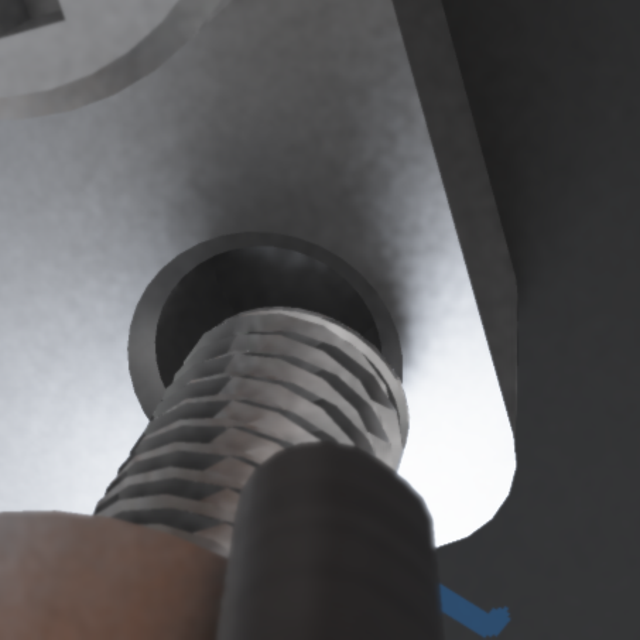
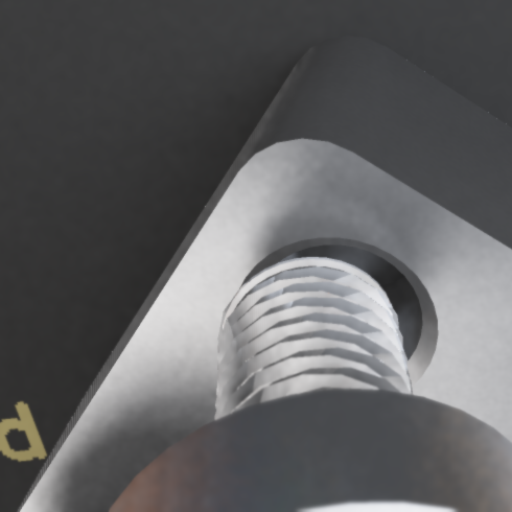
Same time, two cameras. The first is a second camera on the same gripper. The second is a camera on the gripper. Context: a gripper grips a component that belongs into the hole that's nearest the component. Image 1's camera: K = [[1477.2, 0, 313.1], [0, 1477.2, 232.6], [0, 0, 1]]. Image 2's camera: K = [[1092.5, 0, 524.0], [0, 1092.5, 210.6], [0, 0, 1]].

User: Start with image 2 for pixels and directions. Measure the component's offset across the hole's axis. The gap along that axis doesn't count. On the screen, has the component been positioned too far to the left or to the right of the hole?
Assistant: It has been positioned too far to the left.
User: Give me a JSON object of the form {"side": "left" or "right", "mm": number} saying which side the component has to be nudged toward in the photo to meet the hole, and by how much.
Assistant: {"side": "right", "mm": 3}
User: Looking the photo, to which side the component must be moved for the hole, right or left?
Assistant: Right
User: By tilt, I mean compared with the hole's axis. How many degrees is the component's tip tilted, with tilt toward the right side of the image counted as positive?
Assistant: -11°
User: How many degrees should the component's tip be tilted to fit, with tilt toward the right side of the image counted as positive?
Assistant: 11°
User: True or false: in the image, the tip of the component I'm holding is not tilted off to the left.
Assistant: False
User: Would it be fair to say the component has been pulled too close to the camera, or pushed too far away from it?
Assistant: pulled
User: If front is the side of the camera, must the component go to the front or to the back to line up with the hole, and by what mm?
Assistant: To the back, 3 mm.
